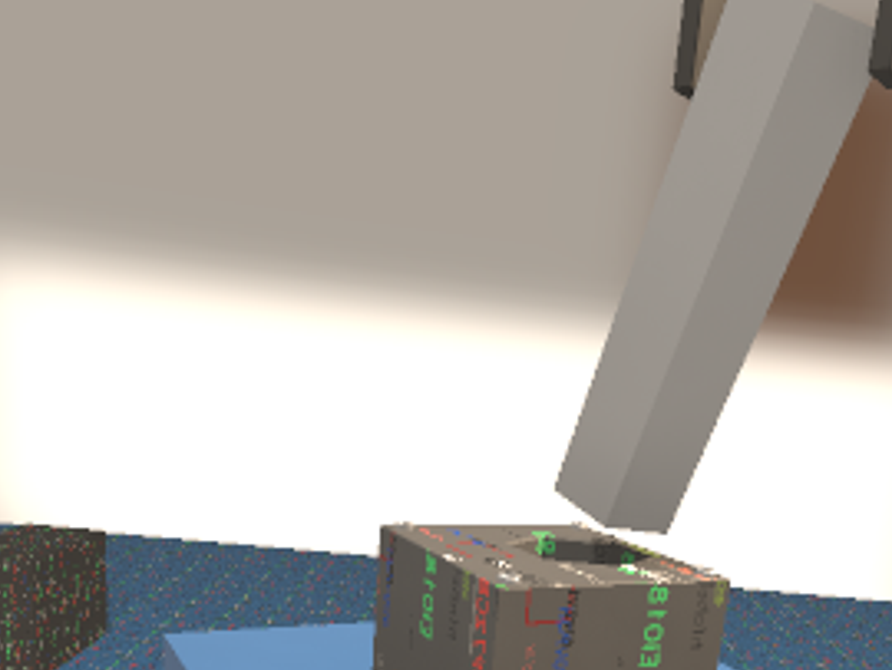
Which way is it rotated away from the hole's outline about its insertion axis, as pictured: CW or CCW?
CCW
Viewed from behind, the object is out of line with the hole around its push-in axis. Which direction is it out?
Counterclockwise
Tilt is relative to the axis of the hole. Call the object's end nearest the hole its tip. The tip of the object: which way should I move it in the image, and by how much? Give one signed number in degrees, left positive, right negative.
-13.4°
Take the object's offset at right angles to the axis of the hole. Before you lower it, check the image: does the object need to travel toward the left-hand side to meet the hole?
Yes
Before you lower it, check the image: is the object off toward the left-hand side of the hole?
No
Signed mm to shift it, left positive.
9 mm
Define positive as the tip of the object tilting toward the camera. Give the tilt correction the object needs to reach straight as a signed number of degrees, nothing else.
19.0
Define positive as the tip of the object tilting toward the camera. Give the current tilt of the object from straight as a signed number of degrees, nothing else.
-19.0
